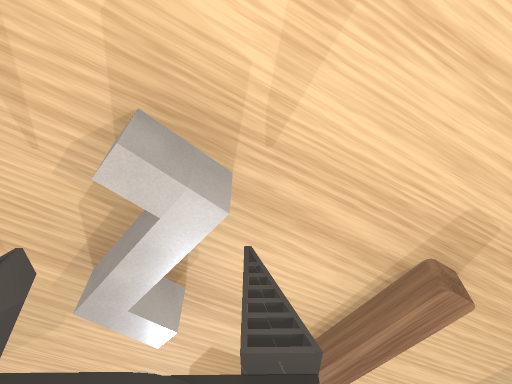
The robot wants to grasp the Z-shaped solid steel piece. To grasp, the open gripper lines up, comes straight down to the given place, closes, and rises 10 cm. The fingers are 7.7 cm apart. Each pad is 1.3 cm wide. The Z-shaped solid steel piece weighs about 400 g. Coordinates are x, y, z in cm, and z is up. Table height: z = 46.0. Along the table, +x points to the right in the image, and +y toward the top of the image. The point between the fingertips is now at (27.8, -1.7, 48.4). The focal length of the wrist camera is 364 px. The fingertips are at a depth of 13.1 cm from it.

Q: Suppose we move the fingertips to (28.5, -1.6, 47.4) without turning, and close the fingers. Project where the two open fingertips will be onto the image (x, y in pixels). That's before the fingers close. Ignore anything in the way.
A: (61, 239) and (264, 237)

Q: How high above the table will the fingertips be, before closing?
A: 1.4 cm

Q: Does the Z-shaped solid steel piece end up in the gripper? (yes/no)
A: yes
